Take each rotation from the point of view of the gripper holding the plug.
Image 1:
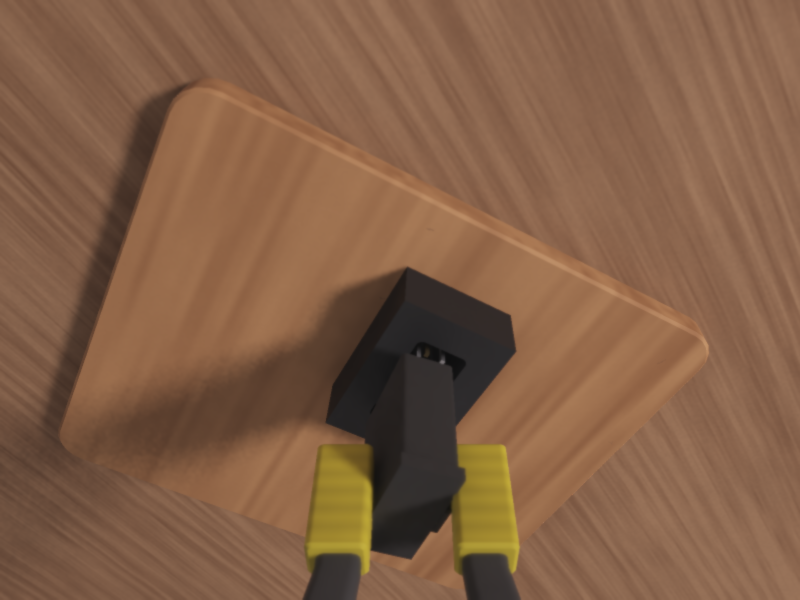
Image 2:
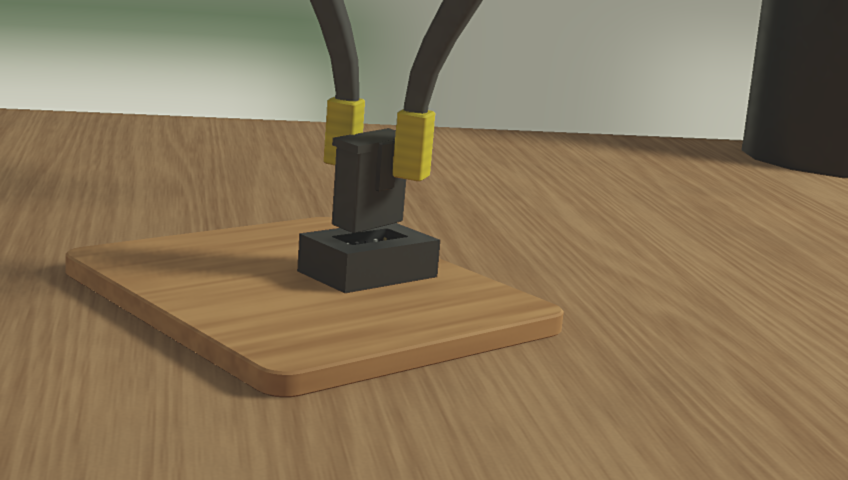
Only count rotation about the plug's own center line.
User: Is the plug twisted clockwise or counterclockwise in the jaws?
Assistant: Clockwise
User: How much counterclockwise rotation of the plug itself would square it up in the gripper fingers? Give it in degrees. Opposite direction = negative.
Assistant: 21.4
